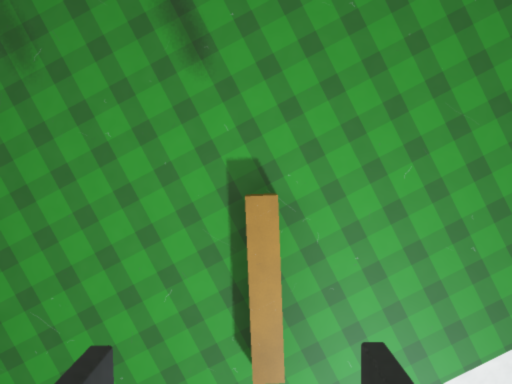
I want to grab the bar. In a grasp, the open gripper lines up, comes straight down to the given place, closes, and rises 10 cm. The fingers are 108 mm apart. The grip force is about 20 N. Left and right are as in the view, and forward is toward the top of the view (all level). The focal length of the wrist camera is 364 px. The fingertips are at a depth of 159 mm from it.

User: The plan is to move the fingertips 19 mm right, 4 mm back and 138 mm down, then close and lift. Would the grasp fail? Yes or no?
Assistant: No

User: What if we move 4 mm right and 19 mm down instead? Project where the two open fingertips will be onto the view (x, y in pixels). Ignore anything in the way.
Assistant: (137, 349) and (357, 346)

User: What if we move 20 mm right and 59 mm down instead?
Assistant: (186, 317) and (366, 314)
